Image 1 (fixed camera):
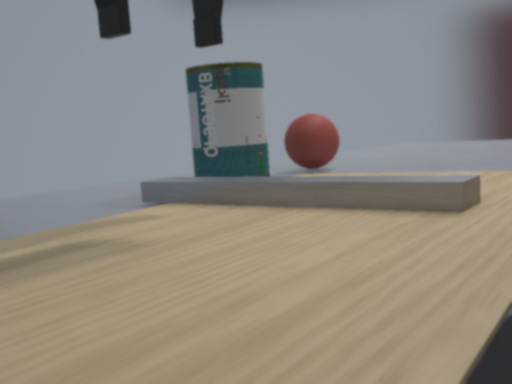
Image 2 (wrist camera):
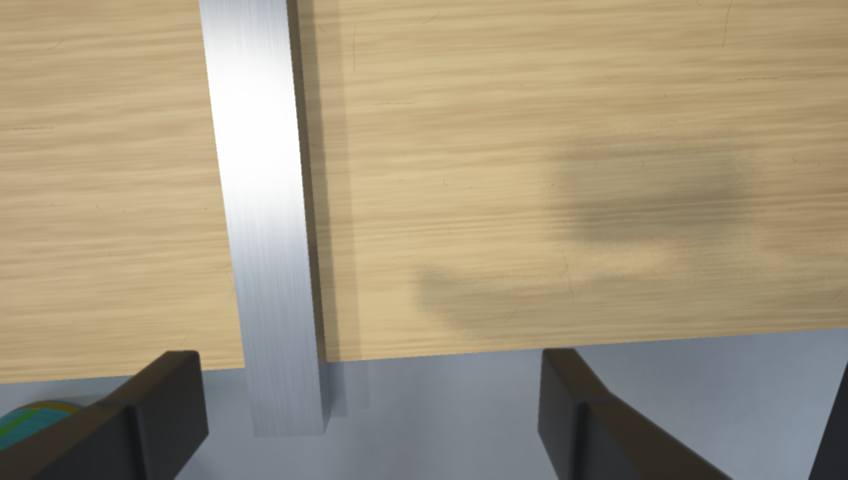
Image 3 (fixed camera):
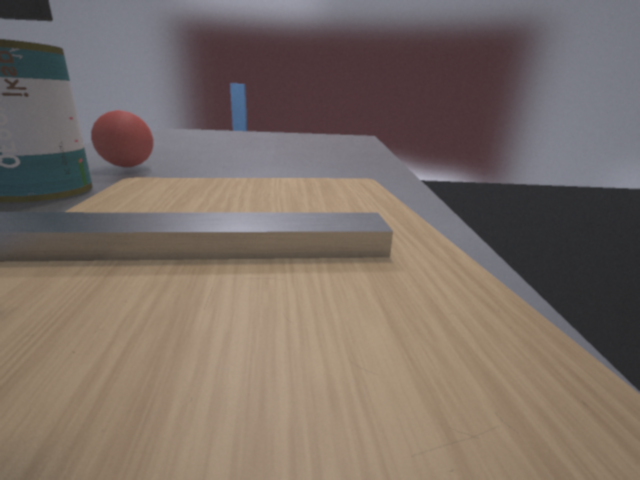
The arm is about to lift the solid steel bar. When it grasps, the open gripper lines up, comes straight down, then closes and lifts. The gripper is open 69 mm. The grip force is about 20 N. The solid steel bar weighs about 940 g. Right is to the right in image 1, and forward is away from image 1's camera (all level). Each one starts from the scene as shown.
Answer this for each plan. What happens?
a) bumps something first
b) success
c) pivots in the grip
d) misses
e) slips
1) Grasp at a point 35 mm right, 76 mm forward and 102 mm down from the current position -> a
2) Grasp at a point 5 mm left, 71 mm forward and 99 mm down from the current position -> c
